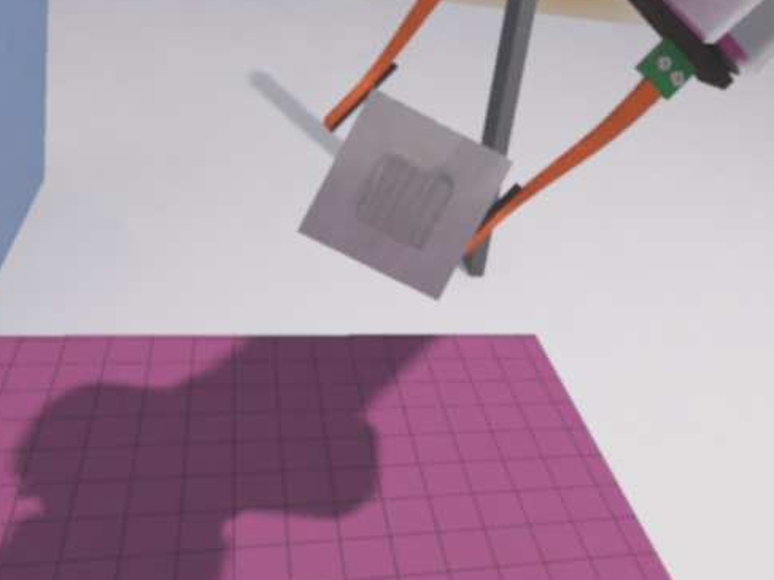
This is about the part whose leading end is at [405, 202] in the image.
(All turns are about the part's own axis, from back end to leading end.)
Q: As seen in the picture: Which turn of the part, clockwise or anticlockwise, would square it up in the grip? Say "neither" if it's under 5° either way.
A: clockwise
